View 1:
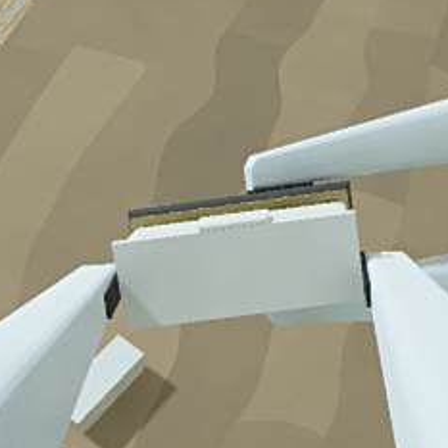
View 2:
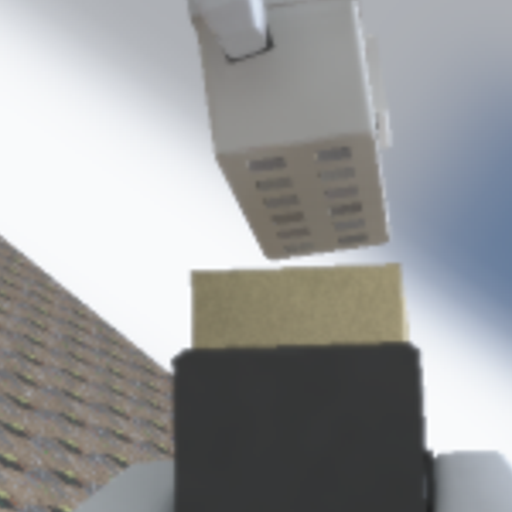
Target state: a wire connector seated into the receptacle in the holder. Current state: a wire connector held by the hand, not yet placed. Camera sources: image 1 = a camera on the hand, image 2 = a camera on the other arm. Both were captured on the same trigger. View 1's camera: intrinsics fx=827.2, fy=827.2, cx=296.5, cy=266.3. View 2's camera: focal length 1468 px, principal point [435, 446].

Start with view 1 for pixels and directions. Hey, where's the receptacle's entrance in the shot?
[245, 250]
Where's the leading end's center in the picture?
[244, 253]
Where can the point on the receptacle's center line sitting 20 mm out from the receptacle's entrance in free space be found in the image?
[242, 259]
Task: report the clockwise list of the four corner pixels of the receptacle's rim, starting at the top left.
[138, 225], [340, 198], [350, 274], [150, 302]
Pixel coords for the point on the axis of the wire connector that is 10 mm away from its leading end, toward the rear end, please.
[241, 265]
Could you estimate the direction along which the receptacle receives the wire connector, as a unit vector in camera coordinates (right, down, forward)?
[-0.04, -0.10, 0.99]
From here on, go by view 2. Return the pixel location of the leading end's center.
[314, 205]
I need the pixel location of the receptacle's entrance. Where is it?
[315, 304]
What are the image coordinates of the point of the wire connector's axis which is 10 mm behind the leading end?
[300, 110]
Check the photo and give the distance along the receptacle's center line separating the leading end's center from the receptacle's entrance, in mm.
10.0 mm
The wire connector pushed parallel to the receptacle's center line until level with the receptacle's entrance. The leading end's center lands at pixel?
[317, 304]
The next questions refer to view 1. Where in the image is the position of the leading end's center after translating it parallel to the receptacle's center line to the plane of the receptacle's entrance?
[246, 249]
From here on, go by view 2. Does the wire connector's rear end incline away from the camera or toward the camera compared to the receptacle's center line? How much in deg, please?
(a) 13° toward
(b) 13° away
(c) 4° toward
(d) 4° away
d
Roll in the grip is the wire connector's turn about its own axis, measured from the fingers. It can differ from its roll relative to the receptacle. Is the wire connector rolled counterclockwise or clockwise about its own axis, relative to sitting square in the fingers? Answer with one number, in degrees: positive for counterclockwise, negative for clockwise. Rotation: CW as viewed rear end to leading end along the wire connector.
5
